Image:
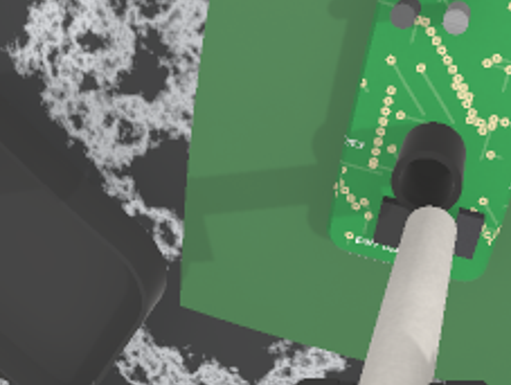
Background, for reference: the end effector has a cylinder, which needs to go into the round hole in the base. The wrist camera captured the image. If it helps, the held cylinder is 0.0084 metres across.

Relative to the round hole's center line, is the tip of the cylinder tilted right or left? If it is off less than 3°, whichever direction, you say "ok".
ok

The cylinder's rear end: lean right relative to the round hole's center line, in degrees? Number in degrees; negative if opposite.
-1

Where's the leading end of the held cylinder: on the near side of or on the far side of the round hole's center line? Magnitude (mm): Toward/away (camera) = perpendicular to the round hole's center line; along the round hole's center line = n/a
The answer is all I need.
7 mm to the far side

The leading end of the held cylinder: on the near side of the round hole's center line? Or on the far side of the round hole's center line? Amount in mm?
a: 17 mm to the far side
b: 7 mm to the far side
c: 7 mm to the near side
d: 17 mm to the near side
b
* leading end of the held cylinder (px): (431, 229)
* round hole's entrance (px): (426, 183)
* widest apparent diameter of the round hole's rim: 55 px
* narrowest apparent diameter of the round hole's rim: 49 px
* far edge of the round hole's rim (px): (421, 207)
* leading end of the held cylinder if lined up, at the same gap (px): (424, 191)
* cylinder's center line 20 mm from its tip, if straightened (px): (418, 300)
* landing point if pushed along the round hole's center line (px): (432, 221)
